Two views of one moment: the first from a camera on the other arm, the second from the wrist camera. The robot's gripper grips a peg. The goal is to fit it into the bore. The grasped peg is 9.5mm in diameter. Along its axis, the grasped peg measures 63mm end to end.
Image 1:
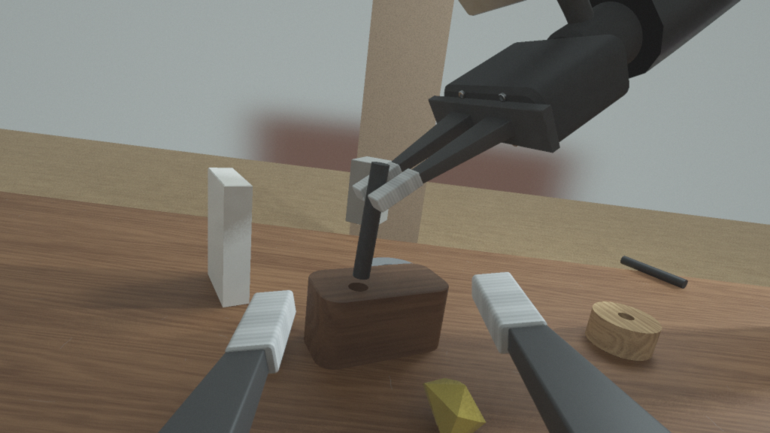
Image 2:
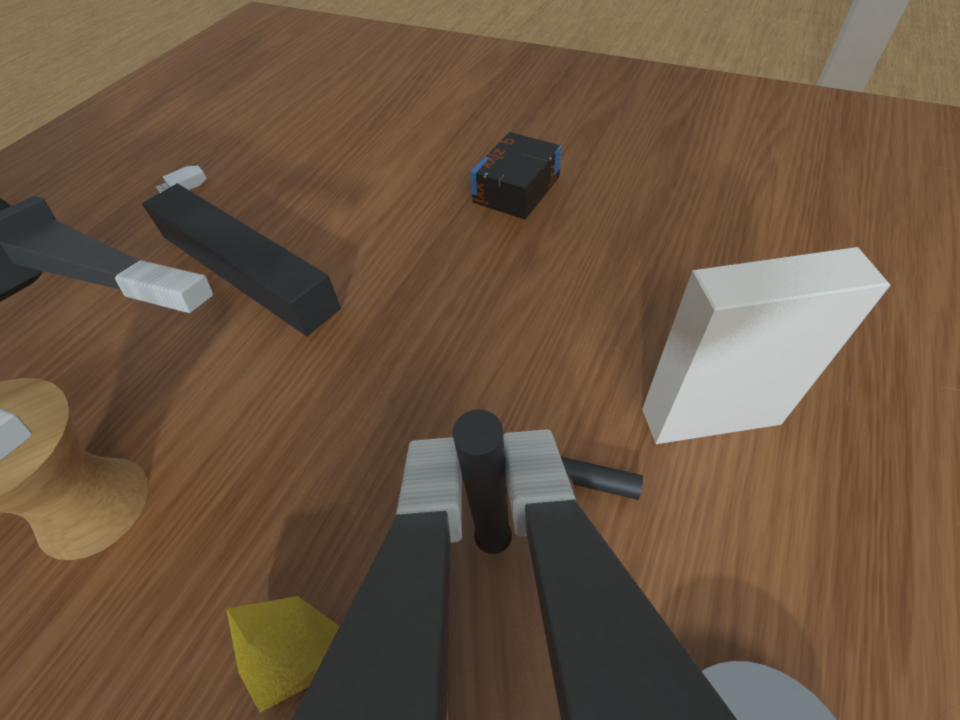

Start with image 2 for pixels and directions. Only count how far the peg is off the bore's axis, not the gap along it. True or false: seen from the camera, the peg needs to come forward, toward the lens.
False

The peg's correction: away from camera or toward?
Away from the camera.

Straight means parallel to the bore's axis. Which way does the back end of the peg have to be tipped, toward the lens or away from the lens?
Away from the lens
